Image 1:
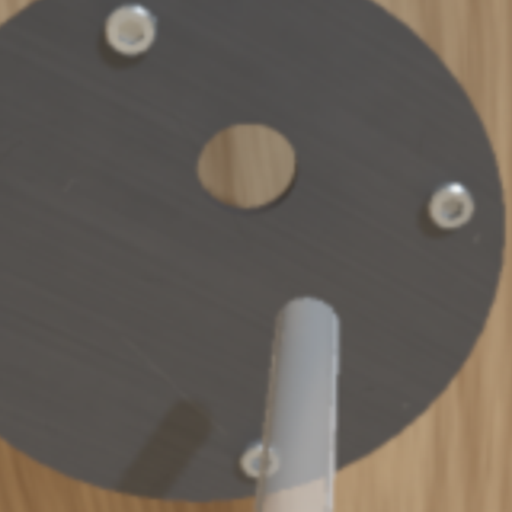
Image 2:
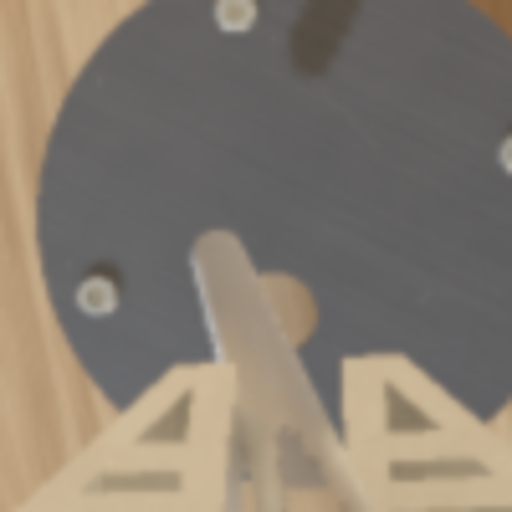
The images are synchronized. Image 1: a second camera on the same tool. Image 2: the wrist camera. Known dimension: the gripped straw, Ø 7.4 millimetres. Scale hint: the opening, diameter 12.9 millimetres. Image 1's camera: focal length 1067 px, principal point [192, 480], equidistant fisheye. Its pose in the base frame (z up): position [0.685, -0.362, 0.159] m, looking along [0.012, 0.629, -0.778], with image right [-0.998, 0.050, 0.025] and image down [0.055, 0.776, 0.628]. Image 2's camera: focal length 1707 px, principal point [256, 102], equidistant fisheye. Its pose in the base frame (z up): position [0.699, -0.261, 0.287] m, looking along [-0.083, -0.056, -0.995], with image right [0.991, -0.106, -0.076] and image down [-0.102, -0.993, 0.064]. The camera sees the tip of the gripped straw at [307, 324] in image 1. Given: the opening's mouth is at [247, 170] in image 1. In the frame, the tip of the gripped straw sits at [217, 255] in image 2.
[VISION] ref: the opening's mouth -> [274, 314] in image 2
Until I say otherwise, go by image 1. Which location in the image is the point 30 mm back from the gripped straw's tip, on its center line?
[295, 482]
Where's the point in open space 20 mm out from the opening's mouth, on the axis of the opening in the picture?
[260, 237]
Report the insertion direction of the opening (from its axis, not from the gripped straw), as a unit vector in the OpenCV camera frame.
[-0.03, -0.63, 0.78]
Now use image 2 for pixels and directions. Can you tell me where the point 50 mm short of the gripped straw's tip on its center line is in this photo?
[240, 316]
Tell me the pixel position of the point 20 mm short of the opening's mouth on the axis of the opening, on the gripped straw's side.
[265, 340]
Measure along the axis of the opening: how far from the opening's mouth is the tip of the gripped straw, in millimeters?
18.6 mm
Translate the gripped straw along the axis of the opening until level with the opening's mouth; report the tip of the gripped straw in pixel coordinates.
[229, 237]
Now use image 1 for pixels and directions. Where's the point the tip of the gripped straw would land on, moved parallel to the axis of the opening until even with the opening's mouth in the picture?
[291, 254]
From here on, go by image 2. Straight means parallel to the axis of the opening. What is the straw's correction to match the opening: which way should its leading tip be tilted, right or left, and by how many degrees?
Right, 8.6 degrees
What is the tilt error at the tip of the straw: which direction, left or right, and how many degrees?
Left, 8.6°
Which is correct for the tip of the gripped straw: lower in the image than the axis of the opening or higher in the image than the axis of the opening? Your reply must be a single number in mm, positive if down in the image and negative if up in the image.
-11.9
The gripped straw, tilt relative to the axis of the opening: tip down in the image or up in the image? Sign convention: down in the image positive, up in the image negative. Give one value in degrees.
1.0
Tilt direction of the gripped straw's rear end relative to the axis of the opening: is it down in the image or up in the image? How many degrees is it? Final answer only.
up, 1.0°
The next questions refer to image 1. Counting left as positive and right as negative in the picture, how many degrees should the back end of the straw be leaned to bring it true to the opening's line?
-8.5°
